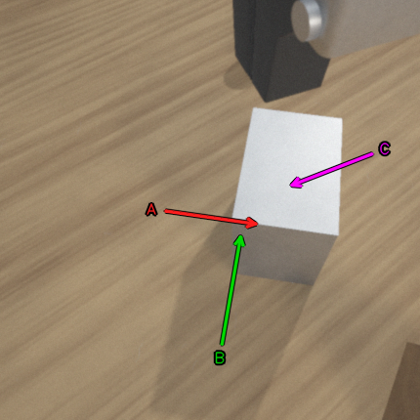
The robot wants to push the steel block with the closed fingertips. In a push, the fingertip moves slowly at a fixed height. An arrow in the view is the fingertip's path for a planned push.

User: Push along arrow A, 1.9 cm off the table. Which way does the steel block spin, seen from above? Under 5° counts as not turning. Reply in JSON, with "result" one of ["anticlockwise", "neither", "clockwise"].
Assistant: {"result": "anticlockwise"}

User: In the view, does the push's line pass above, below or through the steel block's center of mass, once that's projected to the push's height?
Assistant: Below it

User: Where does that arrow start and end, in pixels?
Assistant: From (165, 211) to (255, 223)
